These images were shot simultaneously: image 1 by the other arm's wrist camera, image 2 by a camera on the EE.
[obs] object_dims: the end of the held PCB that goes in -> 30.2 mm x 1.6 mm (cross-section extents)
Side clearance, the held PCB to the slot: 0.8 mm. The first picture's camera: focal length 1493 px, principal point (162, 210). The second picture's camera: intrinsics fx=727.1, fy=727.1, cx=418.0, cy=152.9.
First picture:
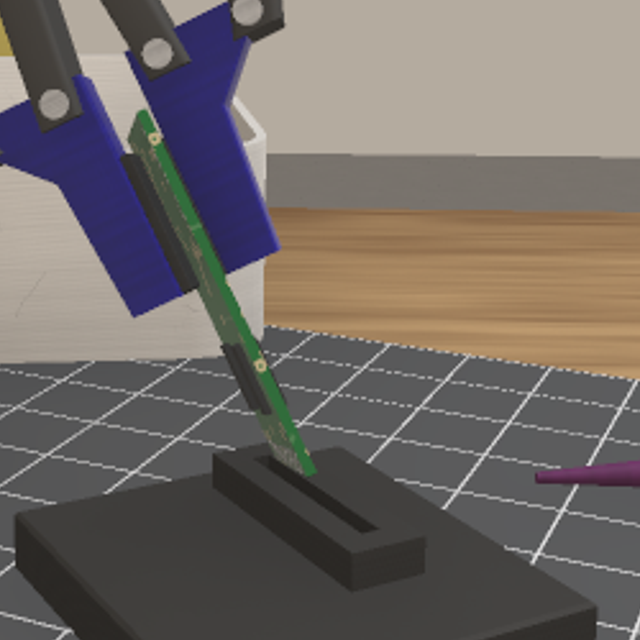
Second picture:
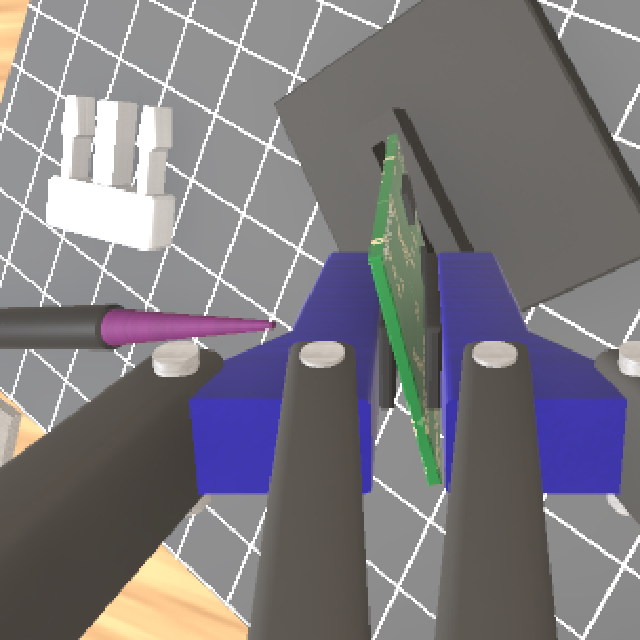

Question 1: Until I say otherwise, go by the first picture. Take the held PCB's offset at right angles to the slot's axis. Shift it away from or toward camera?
Away
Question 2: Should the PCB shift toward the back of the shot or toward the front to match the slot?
Toward the back
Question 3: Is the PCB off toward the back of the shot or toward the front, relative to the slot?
Toward the front
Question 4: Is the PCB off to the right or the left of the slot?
It's off to the left.
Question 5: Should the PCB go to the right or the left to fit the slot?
It should go to the right.
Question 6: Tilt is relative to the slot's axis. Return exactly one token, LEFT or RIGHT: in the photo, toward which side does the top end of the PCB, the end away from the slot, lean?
LEFT
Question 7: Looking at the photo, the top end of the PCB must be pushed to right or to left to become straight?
right
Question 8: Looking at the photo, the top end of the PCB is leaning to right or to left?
left
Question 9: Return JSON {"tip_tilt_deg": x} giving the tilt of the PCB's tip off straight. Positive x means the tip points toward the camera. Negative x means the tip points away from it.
{"tip_tilt_deg": 13}
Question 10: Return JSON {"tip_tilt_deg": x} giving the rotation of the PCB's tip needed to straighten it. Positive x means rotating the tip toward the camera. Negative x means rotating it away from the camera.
{"tip_tilt_deg": -13}
